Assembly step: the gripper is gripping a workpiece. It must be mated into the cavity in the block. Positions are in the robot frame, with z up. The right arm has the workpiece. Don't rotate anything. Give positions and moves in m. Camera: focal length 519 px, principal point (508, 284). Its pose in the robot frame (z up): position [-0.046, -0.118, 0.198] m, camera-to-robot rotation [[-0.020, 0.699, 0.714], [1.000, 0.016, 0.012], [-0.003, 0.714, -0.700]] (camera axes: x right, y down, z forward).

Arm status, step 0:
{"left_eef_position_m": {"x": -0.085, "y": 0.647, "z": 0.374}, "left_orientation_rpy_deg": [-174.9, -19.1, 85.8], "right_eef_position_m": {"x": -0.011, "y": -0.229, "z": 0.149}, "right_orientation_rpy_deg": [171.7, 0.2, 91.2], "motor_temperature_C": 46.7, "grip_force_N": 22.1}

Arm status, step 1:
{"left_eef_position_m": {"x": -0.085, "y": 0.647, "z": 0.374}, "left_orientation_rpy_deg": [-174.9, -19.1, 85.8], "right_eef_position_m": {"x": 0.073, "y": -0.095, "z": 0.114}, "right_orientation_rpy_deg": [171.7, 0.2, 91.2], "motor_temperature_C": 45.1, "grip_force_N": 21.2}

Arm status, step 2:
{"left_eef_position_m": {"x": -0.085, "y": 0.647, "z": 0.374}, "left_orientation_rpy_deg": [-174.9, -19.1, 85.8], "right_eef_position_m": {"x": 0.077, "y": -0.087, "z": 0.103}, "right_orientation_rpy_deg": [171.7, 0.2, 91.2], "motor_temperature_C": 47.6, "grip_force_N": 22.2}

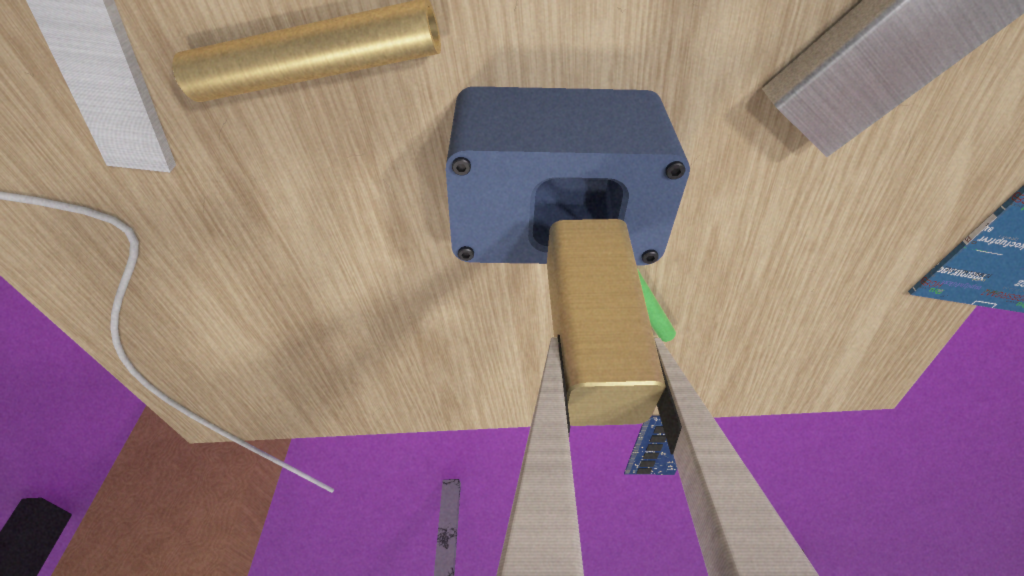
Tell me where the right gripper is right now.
{"x": 0.077, "y": -0.087, "z": 0.103}
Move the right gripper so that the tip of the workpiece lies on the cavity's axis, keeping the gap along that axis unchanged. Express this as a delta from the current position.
{"x": -0.001, "y": -0.002, "z": 0.000}
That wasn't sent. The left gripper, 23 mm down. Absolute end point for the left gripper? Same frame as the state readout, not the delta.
{"x": -0.085, "y": 0.647, "z": 0.351}
